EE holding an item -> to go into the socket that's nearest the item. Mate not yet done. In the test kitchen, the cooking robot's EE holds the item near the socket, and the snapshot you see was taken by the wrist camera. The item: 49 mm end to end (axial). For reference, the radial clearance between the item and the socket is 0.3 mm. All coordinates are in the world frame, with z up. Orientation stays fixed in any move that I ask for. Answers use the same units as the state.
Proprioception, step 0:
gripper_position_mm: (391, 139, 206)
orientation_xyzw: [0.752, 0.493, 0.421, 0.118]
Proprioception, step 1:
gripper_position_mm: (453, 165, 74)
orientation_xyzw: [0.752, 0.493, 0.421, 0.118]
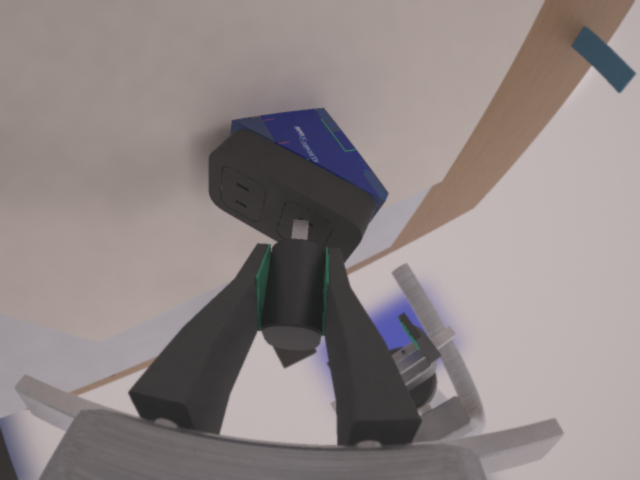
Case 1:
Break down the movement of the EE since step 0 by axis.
(62, 26, -132)
